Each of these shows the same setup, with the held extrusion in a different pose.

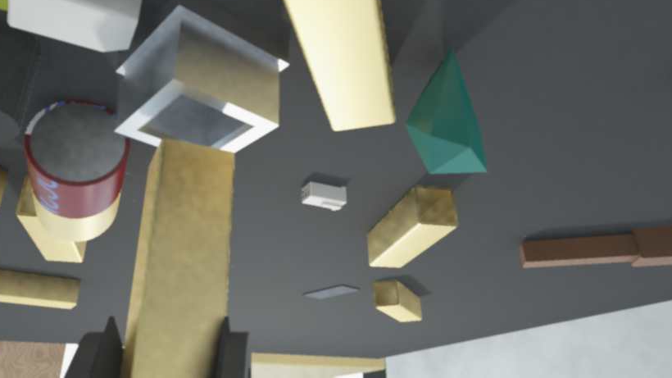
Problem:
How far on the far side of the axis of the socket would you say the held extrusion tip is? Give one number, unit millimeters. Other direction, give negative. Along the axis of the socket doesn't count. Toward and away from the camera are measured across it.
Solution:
2.9
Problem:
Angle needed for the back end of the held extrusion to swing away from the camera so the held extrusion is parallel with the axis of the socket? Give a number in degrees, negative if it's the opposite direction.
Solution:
0
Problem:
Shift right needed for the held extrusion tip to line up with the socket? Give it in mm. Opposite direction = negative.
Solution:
0.5
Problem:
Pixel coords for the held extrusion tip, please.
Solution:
(190, 160)
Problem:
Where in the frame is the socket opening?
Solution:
(195, 128)

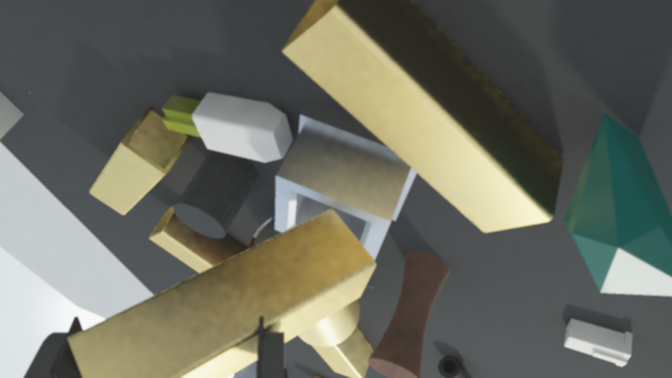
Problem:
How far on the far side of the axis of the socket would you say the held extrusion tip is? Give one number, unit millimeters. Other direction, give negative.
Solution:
-4.3
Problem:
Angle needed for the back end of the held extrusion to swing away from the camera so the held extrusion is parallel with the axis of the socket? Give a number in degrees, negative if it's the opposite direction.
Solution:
8
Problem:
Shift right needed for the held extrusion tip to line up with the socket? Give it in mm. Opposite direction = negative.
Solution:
-8.0
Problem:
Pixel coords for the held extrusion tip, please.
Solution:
(345, 253)
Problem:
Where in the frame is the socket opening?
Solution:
(326, 226)

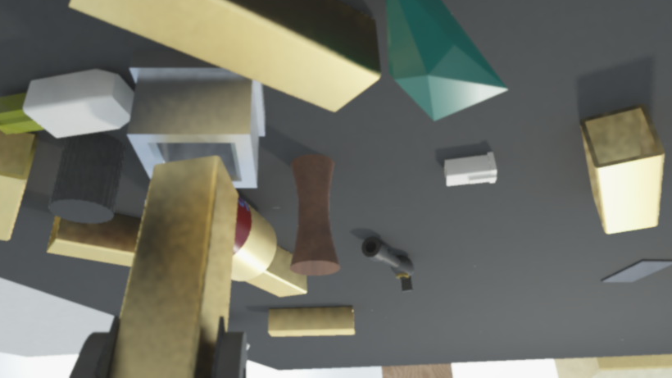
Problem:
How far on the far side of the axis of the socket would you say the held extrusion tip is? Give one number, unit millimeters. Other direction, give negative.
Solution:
2.2
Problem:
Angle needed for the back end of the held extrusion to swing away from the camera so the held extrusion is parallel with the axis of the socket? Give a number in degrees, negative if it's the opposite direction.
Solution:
12
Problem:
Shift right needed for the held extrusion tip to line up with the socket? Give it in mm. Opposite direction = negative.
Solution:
-0.3
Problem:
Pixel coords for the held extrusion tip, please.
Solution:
(197, 181)
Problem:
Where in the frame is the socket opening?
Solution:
(198, 163)

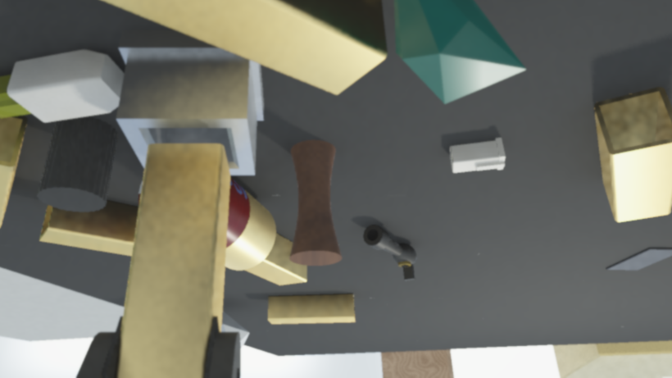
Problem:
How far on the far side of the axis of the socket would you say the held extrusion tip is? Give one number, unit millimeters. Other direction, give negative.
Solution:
0.0
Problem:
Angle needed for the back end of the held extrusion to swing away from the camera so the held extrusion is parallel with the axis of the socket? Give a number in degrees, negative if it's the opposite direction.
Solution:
0
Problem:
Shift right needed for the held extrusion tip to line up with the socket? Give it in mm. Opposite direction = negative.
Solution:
0.0
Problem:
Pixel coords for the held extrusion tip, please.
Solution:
(191, 161)
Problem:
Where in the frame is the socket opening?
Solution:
(192, 149)

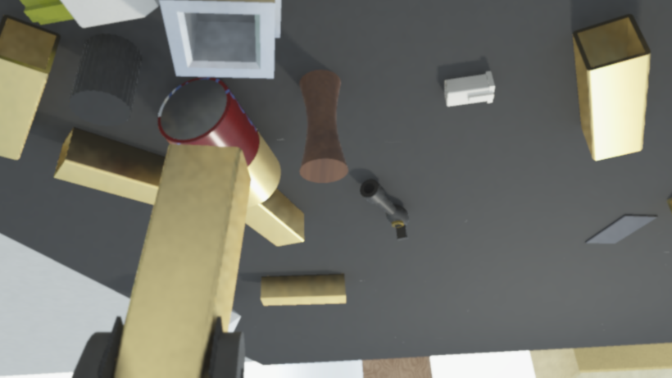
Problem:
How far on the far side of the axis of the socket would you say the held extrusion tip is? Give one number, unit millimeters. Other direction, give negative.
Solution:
4.8
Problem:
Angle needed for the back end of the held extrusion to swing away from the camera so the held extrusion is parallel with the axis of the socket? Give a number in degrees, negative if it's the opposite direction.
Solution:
-4
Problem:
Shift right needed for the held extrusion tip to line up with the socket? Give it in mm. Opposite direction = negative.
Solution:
-0.4
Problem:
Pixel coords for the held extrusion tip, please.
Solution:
(212, 163)
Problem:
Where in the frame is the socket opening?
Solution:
(221, 42)

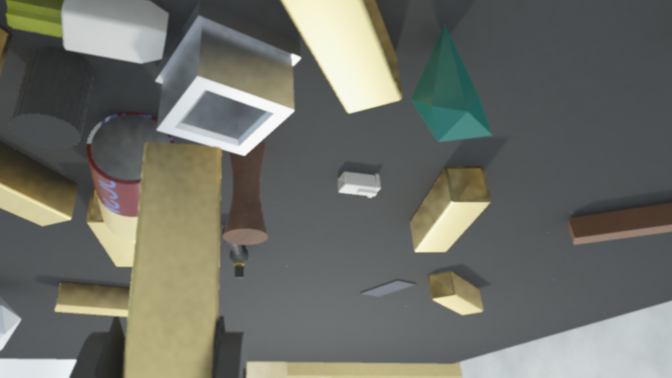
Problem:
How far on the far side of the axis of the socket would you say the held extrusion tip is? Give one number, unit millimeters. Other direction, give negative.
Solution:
-12.6
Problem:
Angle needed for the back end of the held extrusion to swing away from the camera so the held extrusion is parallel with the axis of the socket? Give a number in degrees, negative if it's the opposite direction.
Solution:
-2
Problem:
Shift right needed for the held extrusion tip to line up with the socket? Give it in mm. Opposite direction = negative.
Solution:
11.4
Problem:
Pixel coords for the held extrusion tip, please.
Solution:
(182, 161)
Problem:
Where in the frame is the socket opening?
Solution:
(223, 120)

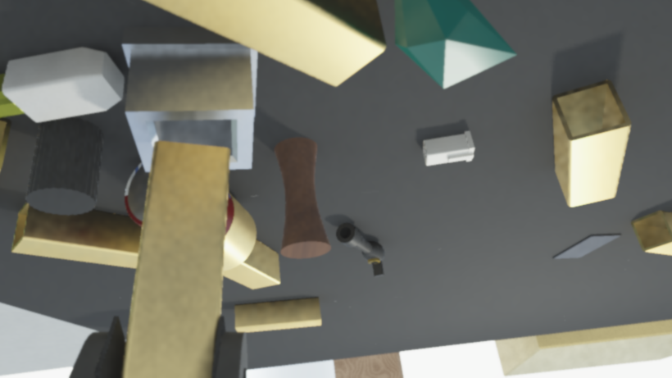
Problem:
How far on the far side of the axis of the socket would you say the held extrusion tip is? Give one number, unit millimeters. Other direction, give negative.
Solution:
-2.3
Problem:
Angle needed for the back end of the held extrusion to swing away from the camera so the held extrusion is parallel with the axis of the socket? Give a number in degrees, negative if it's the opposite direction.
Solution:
-2
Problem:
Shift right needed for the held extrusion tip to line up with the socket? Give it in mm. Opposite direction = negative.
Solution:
1.1
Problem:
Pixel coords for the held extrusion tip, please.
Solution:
(191, 161)
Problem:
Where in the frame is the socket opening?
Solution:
(195, 143)

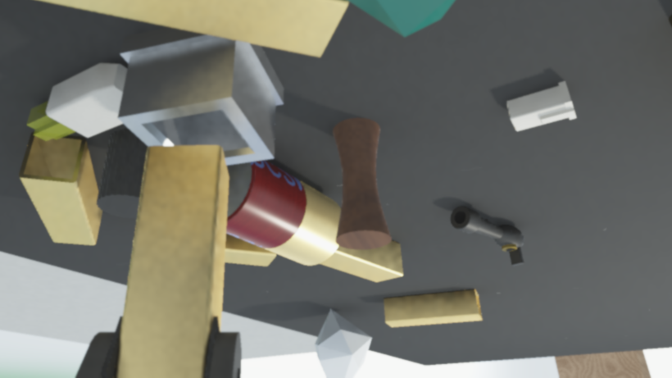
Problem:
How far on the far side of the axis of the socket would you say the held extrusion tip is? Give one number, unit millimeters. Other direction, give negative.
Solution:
1.3
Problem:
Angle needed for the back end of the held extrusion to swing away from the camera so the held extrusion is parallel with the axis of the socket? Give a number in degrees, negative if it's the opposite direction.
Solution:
1
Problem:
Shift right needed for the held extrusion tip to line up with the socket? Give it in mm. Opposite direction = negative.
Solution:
2.2
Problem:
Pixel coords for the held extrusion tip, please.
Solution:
(190, 163)
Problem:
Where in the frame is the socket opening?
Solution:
(200, 139)
